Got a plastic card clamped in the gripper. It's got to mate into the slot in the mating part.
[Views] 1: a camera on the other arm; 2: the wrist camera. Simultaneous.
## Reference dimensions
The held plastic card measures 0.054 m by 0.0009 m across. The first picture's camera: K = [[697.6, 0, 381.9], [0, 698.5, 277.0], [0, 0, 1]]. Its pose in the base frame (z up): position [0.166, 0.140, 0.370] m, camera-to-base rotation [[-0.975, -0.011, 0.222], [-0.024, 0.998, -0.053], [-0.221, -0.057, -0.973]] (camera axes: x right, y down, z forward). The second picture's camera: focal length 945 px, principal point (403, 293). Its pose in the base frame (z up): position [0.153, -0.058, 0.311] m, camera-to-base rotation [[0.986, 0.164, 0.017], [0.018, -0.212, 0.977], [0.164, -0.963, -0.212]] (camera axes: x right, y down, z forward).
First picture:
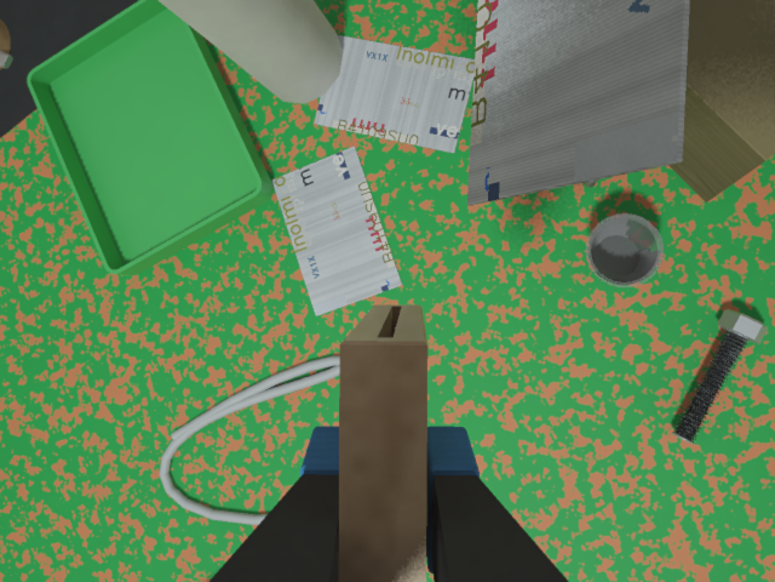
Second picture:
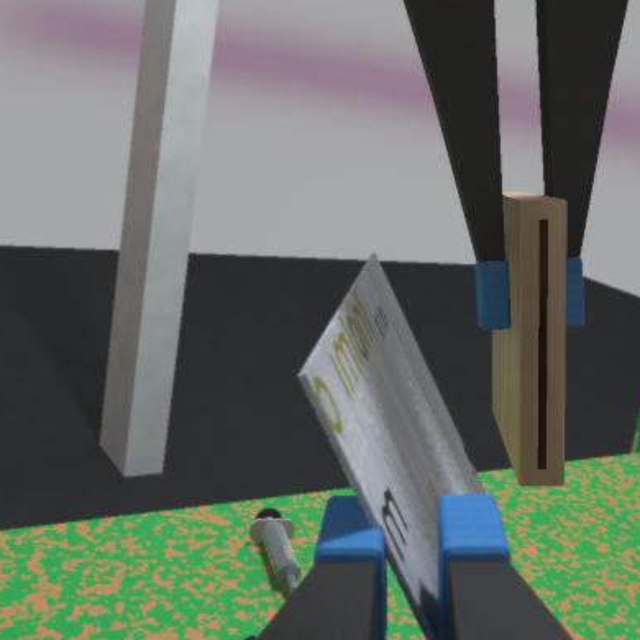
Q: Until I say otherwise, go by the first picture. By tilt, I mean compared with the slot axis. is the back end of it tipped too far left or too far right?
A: right
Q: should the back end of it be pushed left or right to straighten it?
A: left
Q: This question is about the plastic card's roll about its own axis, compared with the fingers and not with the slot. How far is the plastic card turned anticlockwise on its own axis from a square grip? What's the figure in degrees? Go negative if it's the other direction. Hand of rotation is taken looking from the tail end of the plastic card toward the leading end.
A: 24
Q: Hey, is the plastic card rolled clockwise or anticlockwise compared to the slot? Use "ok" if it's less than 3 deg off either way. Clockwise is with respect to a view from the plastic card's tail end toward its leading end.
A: Anticlockwise
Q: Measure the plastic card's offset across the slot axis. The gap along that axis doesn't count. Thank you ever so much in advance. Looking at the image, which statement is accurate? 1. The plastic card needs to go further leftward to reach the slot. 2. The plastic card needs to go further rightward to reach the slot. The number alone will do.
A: 1
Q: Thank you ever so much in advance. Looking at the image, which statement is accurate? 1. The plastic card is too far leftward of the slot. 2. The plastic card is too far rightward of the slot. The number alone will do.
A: 2
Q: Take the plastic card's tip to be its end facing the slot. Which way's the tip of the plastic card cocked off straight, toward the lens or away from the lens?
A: Toward
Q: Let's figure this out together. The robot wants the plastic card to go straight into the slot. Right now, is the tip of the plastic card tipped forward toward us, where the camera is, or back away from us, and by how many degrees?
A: Forward toward us, 3 degrees.
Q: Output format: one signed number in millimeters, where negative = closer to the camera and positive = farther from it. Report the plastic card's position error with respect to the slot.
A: 4.1
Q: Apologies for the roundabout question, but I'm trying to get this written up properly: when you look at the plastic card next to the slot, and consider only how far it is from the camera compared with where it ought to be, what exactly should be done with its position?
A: Move it closer to the camera
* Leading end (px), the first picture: (550, 189)
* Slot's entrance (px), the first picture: (392, 317)
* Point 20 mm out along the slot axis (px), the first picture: (393, 190)
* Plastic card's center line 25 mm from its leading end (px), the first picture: (558, 32)
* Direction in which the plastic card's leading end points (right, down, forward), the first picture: [-0.06, 1.00, -0.02]
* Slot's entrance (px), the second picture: (542, 346)
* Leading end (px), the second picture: (430, 378)
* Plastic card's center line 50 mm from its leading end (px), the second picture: (422, 473)
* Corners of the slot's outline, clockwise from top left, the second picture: (539, 221), (548, 221), (546, 467), (537, 467)
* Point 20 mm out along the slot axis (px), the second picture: (557, 365)
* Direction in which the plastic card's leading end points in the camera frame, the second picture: [0.05, -0.19, 0.98]
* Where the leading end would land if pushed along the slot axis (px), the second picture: (428, 357)
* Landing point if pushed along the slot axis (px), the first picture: (548, 318)
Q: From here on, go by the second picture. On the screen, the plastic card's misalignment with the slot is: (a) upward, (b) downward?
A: (b) downward
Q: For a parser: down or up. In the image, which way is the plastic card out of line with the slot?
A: down
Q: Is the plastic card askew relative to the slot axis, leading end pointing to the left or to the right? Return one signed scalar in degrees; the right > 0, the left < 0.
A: 3
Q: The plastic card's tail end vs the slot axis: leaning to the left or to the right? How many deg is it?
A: Left, 3 deg
